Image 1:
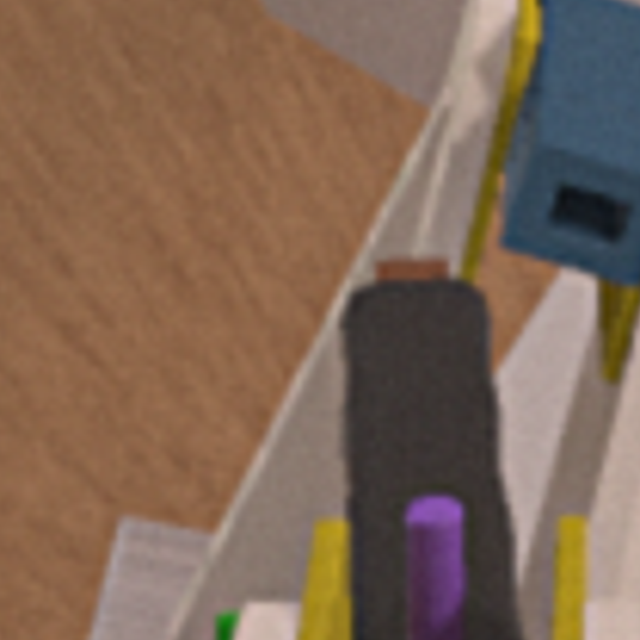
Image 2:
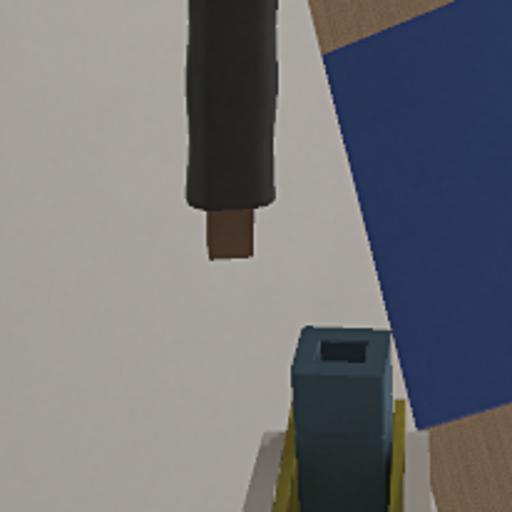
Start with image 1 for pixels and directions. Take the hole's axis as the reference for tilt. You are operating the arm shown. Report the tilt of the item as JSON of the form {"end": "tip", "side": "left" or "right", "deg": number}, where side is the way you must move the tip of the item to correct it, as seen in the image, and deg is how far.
{"end": "tip", "side": "right", "deg": 4.8}

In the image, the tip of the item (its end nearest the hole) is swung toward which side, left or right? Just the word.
left

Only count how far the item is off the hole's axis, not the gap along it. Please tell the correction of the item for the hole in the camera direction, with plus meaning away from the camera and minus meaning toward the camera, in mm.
+1.6 mm

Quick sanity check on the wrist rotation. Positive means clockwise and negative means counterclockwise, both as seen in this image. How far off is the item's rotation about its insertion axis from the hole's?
-18.8°

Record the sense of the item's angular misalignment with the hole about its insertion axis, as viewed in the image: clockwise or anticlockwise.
anticlockwise

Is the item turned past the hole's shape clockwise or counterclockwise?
counterclockwise

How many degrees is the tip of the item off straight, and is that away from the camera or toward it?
3.0°, away from the camera

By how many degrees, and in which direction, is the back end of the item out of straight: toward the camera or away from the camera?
3.0°, toward the camera

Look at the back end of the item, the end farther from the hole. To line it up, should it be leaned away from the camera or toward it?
Away

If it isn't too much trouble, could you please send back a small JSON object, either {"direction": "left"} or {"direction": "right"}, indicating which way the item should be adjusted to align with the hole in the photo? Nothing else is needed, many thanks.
{"direction": "right"}

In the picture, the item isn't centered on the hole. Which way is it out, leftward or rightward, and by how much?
Leftward, 9.3 mm
